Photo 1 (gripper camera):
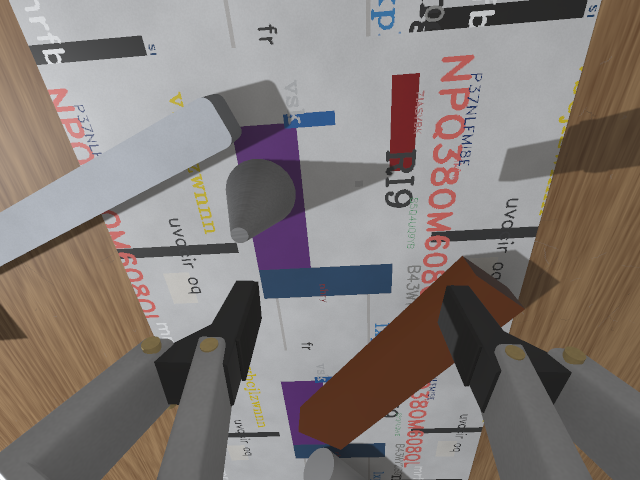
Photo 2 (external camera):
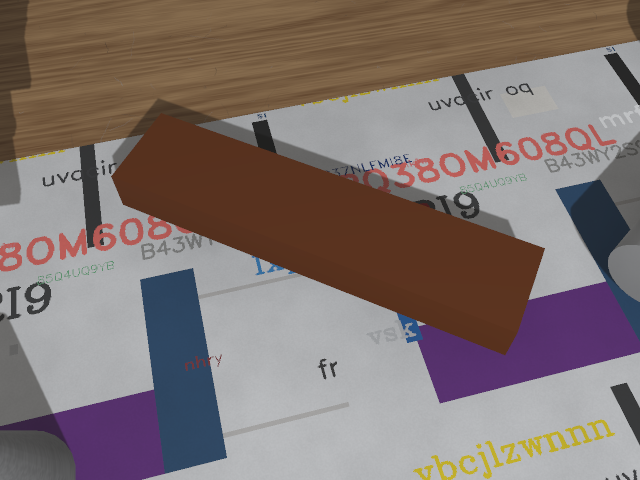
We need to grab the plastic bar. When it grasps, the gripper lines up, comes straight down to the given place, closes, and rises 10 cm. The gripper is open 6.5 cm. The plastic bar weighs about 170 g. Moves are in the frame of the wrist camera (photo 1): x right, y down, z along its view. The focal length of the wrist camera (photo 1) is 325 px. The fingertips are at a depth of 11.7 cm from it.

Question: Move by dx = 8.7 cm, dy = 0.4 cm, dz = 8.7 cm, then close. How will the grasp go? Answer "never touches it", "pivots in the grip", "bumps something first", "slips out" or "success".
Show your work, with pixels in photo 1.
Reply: Open fingertips: (423, 280) and (527, 282)
Their height above the table: 1.3 cm
Way in: clear.
The fingers overlap it by 0.9 cm from their tips.
They meet a corner or a slope.
That's too steep for friction to hold.
Answer: slips out

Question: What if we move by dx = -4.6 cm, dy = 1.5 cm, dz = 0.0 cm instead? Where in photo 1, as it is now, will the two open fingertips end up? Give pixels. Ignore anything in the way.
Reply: (132, 341) and (313, 346)

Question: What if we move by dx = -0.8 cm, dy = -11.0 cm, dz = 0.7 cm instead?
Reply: (242, 7) and (413, 9)
